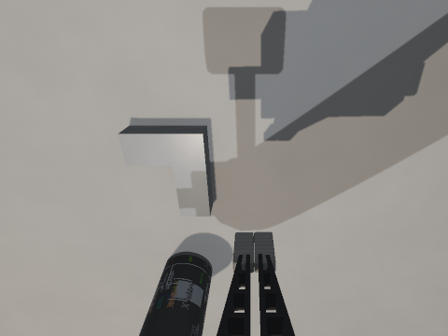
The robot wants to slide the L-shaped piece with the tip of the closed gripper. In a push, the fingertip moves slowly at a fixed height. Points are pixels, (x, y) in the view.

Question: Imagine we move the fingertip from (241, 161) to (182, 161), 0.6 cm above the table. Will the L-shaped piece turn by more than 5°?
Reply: No.
